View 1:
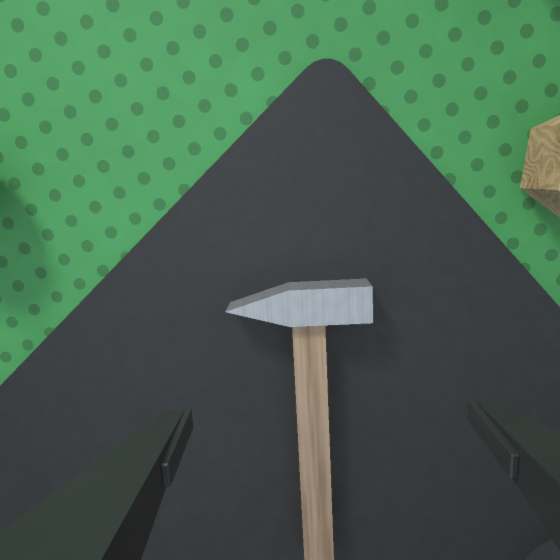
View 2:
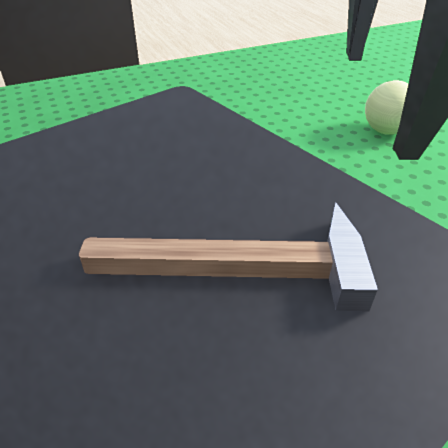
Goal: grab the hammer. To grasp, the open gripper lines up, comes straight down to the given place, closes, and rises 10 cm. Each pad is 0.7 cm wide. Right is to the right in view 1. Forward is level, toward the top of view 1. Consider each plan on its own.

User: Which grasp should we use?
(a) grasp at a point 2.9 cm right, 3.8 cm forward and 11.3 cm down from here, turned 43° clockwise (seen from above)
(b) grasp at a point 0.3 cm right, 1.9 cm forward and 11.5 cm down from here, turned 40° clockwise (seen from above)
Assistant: (b)

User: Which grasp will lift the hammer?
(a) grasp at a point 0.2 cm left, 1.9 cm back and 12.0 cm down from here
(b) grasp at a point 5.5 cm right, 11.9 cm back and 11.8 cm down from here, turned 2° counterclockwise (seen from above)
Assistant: (a)

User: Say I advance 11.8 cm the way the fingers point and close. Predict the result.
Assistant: It's held firmly, and lifts cleanly.
